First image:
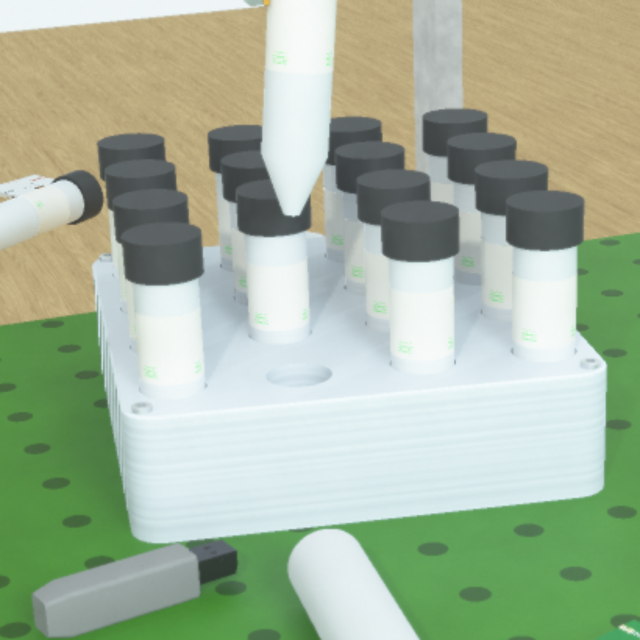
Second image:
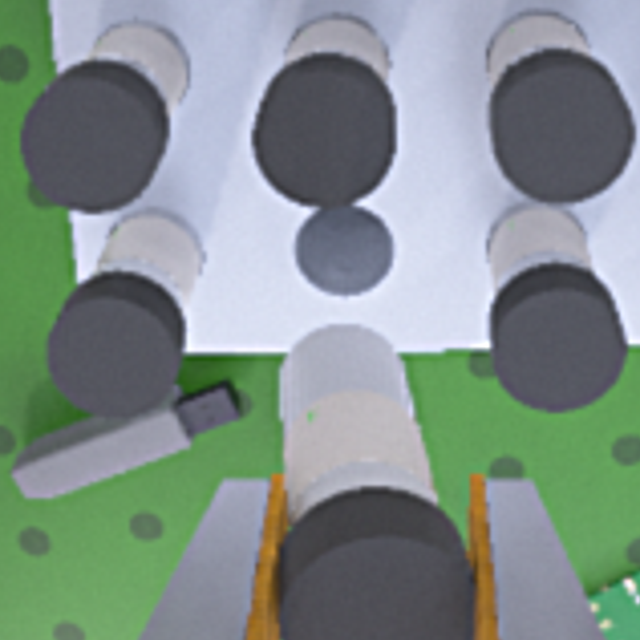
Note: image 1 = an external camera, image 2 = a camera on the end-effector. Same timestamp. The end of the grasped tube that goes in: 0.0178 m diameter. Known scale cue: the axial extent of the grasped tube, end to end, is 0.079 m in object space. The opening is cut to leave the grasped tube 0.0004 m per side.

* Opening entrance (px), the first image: (299, 374)
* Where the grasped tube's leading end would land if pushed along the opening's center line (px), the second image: (346, 230)
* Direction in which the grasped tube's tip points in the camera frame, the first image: [-0.06, 0.94, 0.33]
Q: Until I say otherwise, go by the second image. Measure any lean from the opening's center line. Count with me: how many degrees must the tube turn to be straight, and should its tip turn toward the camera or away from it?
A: 4 degrees, toward the camera.
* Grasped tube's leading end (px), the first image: (291, 214)
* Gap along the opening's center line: 45.0 mm
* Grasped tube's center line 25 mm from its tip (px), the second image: (346, 407)
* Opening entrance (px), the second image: (344, 250)
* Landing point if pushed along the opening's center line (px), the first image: (299, 369)
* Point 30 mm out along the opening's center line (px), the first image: (294, 271)
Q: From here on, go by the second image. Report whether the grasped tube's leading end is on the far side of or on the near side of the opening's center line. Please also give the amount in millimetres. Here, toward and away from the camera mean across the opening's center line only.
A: Near side, 4.0 mm
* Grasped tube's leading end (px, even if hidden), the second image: (336, 337)
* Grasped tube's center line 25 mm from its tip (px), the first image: (296, 121)
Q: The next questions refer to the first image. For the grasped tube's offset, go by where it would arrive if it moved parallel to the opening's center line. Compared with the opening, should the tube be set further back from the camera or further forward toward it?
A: Further forward
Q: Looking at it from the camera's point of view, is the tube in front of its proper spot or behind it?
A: behind
